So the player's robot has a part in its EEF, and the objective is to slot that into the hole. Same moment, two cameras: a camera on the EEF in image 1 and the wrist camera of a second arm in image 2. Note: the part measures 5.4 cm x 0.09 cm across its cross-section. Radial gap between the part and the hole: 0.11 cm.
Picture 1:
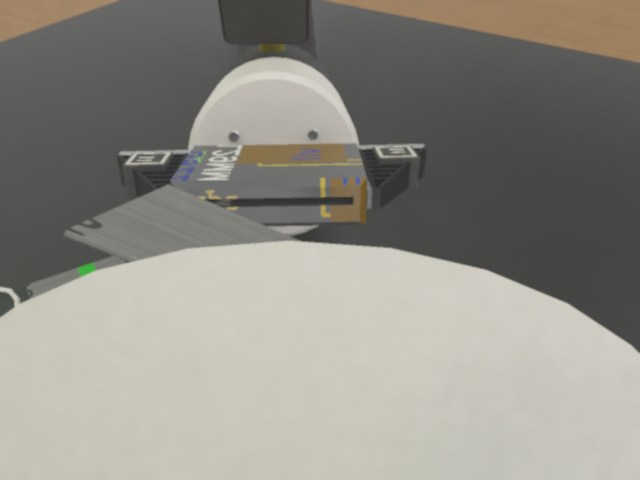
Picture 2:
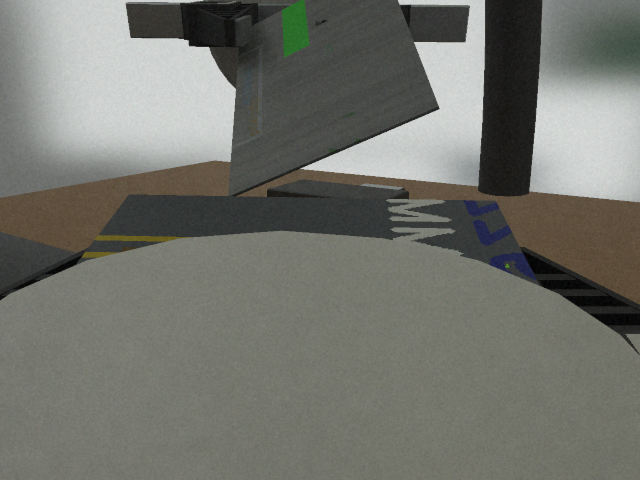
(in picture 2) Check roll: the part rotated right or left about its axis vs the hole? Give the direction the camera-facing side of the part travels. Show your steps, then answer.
Across its tip, its midline runs from (233, 196) to (433, 110)
Matched to the hole, that would run from (216, 160) to (436, 151)
So it's rolled about 26° left
Final answer: Left
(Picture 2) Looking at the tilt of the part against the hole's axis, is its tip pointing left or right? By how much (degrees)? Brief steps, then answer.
Tip at (327, 155)
50 mm back along its center line: (314, 49)
If it were straight, that would be at (332, 92)
The difference has a component of 21.1 px left
At about 3.3 px/mm, that's 21.1 / 3.3 = 6.4 mm
Its rear end leans asin(6.4 / 50) = 7° that way, so its tip points right
Final answer: Right, 7°
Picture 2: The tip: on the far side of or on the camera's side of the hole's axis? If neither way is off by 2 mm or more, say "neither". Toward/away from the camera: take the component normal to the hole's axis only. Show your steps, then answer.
Picture 2: tip at (327, 155), hole at (307, 226)
Picture 1: tip at (254, 223), hole at (271, 202)
Let g be the gap along the axis, d the offset away from picture 2's camera, and s the offset to the right in picture 2
s ≈ 2.9 mm
In picture 2 it looks 16.9 mm out along the axis: 0.51 g - 0.86 d + 0.02 s = 16.9
In picture 1 it looks 6.9 mm out along the axis: 0.37 g + 0.89 d + 0.26 s = 6.9
Solving: g = 26.3 mm, d = -4.0 mm
Final answer: Camera's side
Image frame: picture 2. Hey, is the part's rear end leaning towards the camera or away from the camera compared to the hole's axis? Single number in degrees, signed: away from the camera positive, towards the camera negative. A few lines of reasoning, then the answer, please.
Tip at (327, 155)
50 mm back along its center line: (314, 49)
If it were straight, that would be at (332, 92)
The difference has a component of 43.1 px towards the camera
At about 3.34 px/mm, that's 43.1 / 3.34 = 12.9 mm
Its rear end leans asin(12.9 / 50) = 15° that way, so its tip points away from the camera
Final answer: -15
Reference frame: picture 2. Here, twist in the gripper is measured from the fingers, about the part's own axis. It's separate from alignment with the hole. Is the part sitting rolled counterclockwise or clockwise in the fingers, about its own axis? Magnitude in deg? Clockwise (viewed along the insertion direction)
Clockwise, 25°
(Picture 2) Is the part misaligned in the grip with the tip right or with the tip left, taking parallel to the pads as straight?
Right
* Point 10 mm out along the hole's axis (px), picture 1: (269, 213)
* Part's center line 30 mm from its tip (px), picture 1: (255, 240)
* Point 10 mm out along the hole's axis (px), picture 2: (310, 202)
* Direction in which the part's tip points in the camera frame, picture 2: [0.07, 0.73, -0.68]
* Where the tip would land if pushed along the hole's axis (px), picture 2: (324, 209)
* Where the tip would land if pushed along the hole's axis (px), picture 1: (261, 192)
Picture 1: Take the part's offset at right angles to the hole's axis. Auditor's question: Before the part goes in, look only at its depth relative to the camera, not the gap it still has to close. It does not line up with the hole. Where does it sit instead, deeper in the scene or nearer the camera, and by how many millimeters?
Nearer the camera, 3.0 mm
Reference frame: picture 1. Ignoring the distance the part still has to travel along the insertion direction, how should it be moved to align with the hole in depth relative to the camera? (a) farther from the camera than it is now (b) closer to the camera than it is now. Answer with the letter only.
a
